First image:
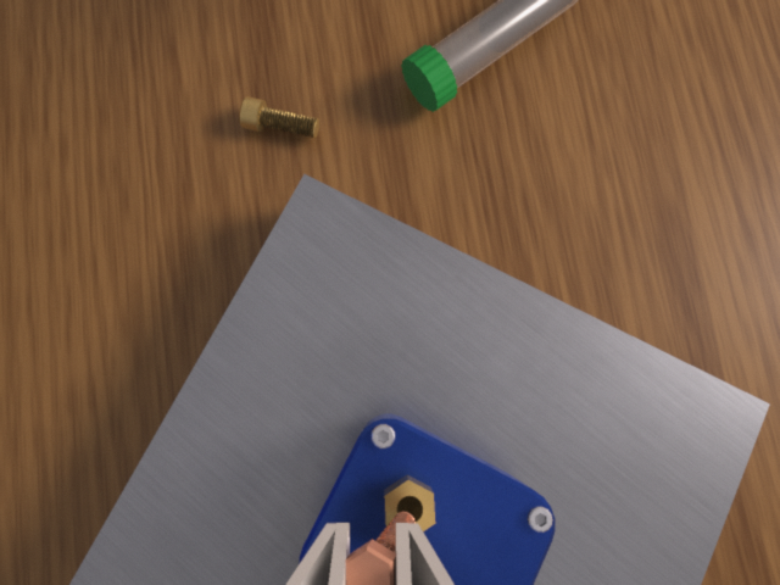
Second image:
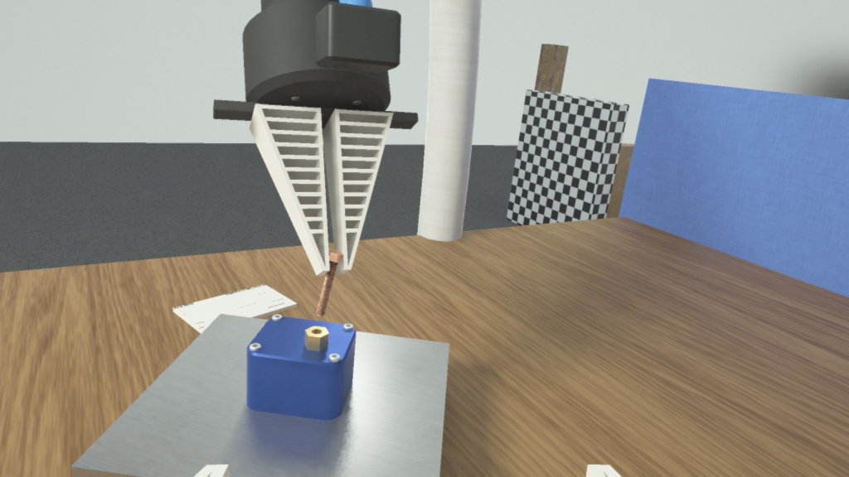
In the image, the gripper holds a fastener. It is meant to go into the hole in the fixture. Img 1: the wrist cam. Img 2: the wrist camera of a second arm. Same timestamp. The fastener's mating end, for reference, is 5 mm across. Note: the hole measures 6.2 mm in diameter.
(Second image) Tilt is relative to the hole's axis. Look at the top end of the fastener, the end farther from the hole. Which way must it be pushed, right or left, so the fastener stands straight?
Left

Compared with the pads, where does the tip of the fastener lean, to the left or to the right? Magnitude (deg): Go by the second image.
Left, 10°

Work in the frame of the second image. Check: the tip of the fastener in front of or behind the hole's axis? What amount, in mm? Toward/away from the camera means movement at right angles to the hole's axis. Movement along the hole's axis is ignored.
Behind, 1.4 mm

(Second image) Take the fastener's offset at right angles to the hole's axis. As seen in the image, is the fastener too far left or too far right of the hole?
Too far right

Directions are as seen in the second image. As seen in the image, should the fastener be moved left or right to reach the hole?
Left

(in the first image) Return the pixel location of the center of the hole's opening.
[410, 509]

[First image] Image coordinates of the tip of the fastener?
[404, 523]

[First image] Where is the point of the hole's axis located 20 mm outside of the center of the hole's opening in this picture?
[414, 529]

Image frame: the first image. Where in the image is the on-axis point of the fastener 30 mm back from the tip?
[377, 563]

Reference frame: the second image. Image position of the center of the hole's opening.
[316, 331]

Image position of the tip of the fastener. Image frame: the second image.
[320, 314]

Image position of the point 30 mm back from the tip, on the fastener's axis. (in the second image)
[332, 264]

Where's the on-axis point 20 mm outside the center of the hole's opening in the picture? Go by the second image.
[318, 298]

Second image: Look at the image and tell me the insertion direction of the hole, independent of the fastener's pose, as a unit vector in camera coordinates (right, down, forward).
[-0.10, 0.95, 0.31]

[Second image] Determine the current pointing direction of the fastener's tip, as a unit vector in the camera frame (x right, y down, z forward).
[-0.26, 0.94, 0.23]

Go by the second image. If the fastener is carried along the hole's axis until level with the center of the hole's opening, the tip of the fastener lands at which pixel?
[319, 330]

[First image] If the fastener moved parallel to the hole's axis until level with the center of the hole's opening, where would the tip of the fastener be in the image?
[402, 514]
